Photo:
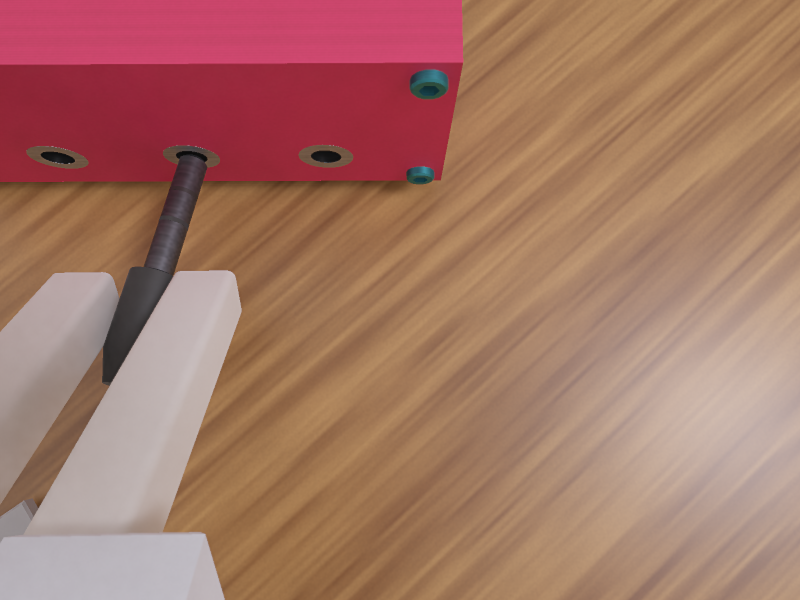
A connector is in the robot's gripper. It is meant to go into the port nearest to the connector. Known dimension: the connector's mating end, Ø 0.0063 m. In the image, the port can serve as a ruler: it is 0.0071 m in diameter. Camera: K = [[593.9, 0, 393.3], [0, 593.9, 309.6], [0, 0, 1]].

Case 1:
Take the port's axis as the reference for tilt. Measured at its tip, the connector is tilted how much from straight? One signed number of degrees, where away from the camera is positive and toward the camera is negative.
+6°
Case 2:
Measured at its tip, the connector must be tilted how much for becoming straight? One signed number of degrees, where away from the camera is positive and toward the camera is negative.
-6°
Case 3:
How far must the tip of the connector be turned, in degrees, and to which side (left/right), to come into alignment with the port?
12 degrees, left
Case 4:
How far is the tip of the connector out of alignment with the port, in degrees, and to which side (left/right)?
12 degrees, right
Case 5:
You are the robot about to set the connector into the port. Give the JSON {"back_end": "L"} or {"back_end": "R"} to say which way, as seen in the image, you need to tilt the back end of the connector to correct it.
{"back_end": "R"}
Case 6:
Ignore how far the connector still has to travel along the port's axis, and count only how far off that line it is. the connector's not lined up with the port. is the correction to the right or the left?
to the left
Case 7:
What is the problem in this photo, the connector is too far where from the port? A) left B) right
B
